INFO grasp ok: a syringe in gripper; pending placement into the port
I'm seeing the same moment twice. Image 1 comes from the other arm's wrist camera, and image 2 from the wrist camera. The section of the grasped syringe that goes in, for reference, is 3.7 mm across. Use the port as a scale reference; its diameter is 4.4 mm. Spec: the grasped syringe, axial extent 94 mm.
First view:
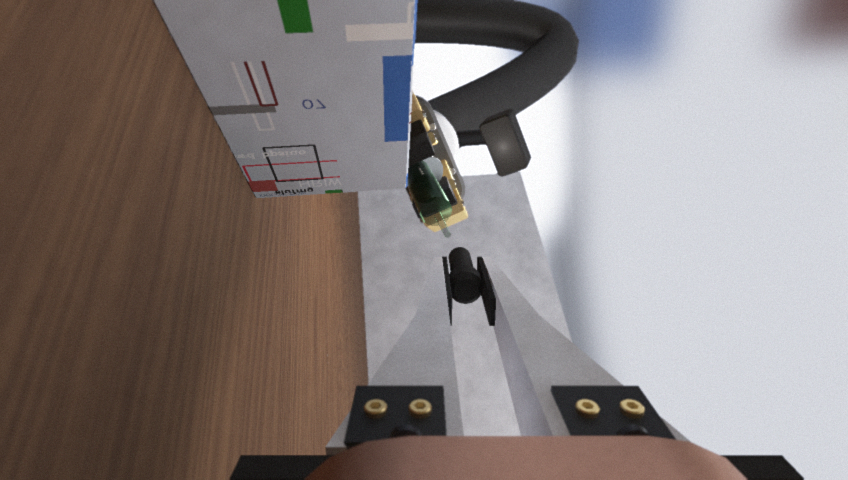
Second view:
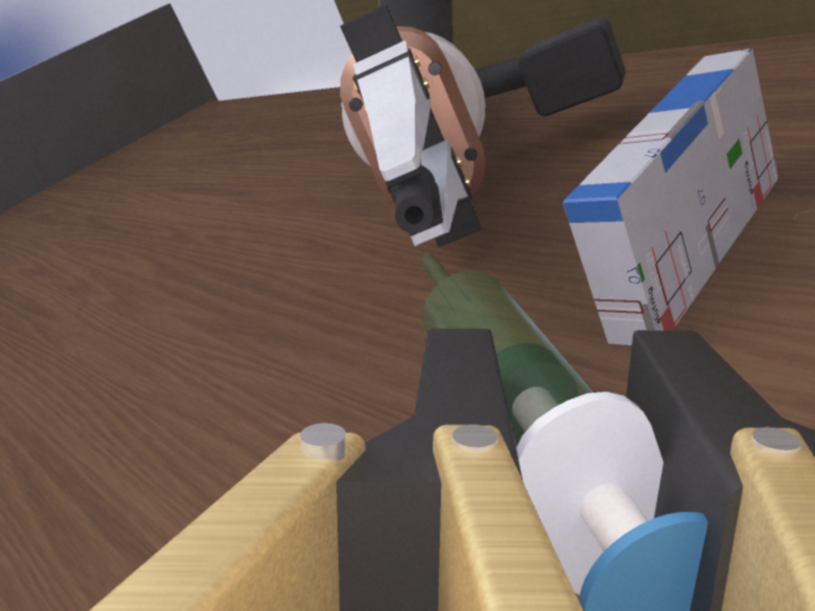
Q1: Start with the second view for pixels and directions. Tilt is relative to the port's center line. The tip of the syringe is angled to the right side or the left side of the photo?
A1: It is angled to the left side.
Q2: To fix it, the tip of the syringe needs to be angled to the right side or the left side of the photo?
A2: It needs to be angled to the right side.
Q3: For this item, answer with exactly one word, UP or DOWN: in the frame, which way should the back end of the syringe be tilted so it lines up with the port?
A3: UP
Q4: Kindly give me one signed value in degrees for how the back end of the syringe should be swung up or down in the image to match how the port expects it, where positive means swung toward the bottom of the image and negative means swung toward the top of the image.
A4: -6°
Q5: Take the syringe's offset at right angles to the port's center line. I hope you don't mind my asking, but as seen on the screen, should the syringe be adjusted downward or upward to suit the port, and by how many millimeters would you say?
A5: Upward, 3 mm
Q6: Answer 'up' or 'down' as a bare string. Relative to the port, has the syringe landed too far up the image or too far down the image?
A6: down
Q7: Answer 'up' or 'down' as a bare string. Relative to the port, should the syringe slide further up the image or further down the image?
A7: up
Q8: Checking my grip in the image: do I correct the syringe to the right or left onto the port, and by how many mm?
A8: Left, 3 mm
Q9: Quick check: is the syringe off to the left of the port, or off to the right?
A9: It's off to the right.
